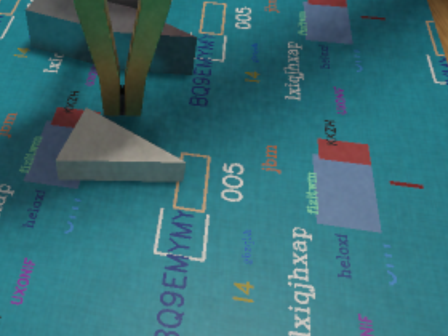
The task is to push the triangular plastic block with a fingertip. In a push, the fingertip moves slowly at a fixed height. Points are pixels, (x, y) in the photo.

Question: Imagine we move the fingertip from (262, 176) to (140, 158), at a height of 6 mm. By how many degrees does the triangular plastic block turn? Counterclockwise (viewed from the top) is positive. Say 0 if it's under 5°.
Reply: -30
